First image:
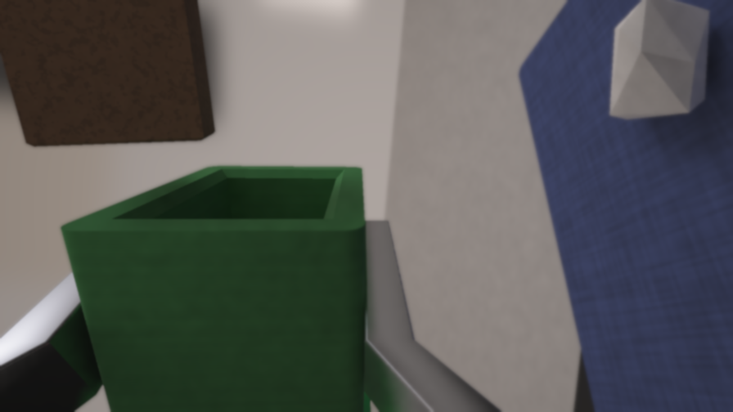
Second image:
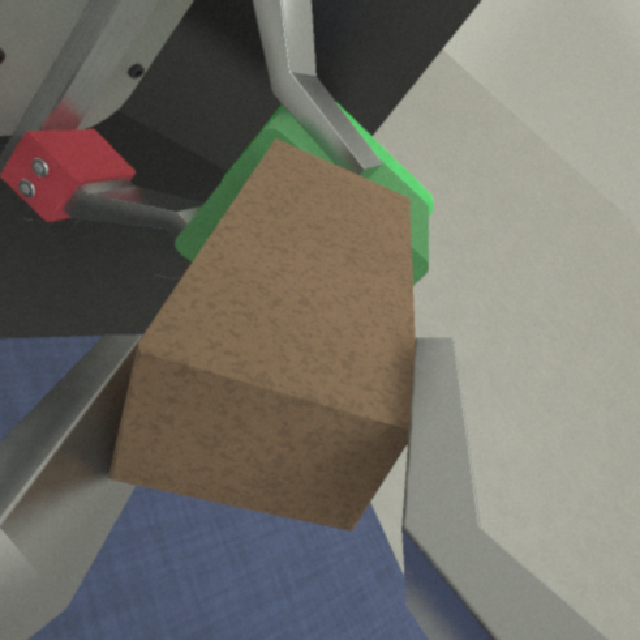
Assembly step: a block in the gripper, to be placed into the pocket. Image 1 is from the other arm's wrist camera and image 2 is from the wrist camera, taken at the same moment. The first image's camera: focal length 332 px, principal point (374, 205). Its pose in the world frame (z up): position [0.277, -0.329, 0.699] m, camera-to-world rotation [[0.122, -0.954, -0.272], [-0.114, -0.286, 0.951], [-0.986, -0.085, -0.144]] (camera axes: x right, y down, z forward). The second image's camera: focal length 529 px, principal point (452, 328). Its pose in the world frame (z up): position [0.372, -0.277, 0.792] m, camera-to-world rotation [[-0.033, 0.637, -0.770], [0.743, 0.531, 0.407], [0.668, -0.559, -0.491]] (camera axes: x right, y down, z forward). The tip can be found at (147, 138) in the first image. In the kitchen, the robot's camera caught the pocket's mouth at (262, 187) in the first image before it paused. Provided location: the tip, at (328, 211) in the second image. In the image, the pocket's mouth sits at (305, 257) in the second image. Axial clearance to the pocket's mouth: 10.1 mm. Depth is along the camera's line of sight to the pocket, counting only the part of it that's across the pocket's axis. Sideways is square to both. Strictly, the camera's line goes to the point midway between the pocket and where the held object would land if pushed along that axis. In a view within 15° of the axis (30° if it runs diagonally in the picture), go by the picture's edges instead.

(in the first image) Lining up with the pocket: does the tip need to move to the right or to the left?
Right

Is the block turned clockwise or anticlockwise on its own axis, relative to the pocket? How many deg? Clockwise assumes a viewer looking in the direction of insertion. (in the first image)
Anticlockwise, 19°

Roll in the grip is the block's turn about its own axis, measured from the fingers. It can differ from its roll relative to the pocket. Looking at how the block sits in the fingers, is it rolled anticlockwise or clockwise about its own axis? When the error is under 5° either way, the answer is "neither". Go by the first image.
Clockwise

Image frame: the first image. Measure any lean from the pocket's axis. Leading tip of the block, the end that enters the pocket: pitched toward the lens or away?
Toward the lens

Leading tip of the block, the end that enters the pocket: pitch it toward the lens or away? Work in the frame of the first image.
Away

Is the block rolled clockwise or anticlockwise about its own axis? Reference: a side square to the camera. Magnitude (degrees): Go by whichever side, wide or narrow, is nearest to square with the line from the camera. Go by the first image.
Clockwise, 12°
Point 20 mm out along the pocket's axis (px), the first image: (253, 84)
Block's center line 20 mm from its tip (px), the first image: (124, 15)
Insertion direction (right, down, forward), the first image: [-0.02, 0.96, 0.29]
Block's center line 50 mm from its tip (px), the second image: (291, 349)
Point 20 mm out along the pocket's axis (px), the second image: (288, 298)
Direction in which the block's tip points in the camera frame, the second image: [-0.08, -0.57, 0.81]
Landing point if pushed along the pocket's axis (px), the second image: (335, 194)
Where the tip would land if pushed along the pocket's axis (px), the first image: (157, 192)

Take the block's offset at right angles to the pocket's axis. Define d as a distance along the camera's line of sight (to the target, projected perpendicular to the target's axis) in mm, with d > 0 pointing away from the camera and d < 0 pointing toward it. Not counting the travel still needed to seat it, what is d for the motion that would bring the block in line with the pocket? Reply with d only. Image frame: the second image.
18.9

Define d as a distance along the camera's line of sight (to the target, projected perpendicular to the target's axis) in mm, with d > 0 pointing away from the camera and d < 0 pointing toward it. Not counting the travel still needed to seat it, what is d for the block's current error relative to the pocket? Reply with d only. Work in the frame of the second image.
-18.9
